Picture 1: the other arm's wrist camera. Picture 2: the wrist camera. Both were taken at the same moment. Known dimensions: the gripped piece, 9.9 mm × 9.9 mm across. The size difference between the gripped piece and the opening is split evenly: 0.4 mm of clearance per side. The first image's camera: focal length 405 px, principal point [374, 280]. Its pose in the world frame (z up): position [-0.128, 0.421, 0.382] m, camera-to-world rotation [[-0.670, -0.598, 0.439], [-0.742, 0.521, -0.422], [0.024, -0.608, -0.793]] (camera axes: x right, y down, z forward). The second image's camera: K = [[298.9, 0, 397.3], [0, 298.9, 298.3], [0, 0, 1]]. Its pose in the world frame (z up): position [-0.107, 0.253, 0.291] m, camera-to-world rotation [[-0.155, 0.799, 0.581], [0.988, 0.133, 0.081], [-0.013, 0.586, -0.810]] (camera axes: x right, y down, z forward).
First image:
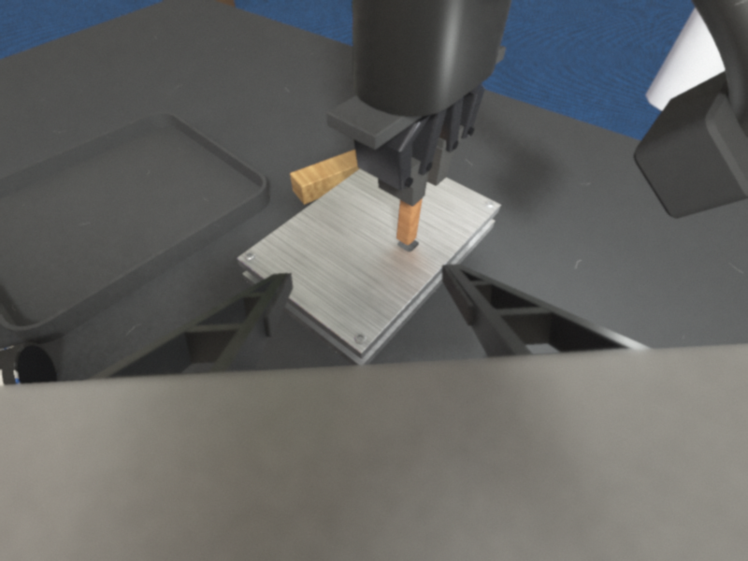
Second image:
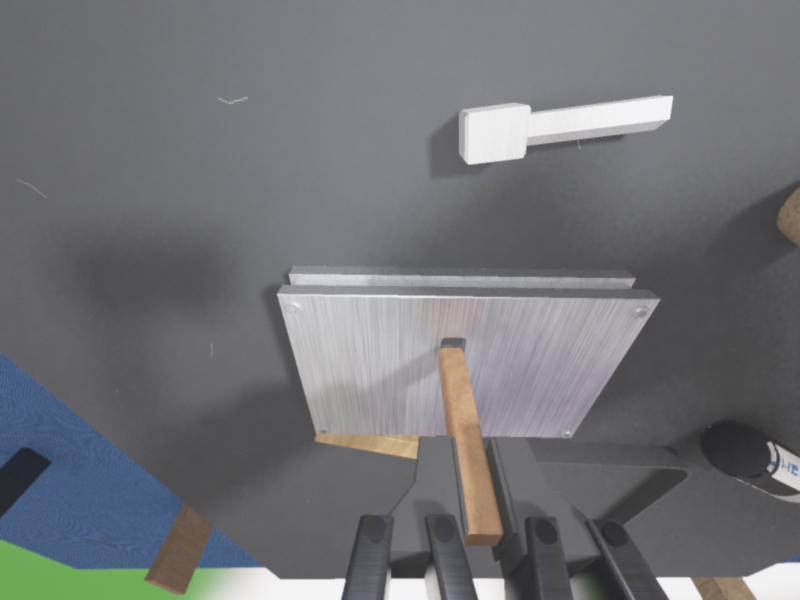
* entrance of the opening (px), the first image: [408, 243]
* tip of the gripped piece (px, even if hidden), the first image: [406, 237]
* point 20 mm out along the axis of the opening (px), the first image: [411, 220]
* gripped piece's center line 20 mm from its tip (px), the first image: [409, 213]
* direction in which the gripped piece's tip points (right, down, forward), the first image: [-0.03, 0.61, 0.79]
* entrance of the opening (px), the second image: [452, 346]
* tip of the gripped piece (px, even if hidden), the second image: [450, 355]
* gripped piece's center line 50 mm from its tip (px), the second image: [472, 482]
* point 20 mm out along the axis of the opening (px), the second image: [460, 385]
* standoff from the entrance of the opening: 2.4 mm
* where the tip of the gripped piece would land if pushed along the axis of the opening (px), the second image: [449, 351]
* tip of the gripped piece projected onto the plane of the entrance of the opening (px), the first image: [405, 240]

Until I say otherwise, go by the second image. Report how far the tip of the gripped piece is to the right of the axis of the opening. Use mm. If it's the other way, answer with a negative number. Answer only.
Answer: -1.9

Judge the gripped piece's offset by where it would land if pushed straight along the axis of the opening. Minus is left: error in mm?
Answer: -1.9 mm

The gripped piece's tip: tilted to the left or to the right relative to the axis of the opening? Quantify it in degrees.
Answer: 0 degrees

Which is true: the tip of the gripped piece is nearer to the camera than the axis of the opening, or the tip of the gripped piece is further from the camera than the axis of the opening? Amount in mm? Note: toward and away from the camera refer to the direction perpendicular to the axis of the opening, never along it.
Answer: further, 2.3 mm
